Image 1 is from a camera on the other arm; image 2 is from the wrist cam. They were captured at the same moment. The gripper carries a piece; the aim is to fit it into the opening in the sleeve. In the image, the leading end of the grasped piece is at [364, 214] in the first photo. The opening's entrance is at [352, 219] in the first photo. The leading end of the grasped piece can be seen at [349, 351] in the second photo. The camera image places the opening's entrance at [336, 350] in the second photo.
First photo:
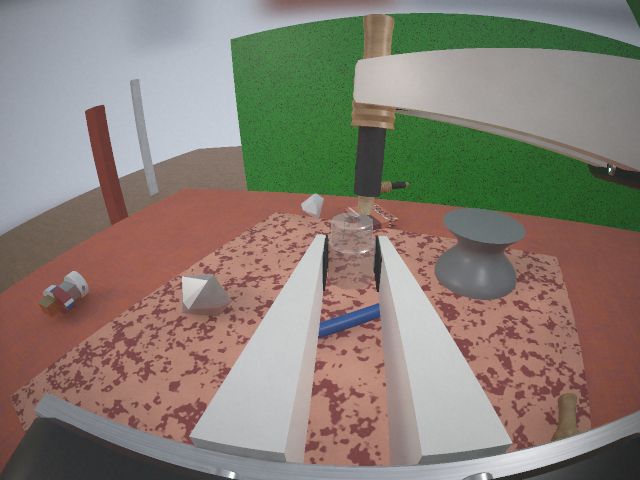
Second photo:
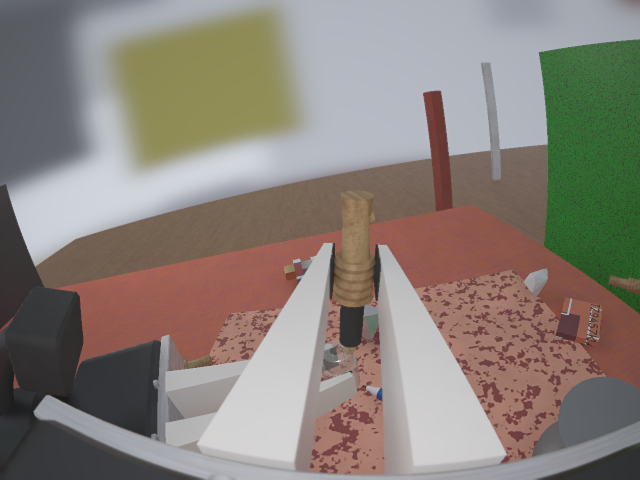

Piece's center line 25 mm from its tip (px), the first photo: [371, 145]
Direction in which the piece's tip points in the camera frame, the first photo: [-0.06, 0.95, 0.32]
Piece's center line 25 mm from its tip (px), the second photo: [352, 308]
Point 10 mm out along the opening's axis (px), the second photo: [333, 334]
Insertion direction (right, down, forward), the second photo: [0.17, 0.90, 0.41]
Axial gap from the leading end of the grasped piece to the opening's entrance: 0.04 cm
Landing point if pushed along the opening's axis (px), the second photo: [349, 352]
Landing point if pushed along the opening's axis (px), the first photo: [364, 215]

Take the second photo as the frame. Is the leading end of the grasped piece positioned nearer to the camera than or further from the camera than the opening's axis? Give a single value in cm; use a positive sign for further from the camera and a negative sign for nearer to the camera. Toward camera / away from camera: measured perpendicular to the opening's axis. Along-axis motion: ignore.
-0.30

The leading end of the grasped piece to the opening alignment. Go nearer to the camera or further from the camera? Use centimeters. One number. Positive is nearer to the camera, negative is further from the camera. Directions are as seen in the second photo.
-0.30

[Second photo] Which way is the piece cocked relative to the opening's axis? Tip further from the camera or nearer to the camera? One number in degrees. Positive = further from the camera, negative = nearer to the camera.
1

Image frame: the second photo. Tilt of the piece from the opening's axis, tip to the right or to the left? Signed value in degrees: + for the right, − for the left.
-9

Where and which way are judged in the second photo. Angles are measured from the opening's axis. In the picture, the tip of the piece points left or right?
left

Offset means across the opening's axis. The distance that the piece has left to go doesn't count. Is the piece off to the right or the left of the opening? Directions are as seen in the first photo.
It's off to the right.
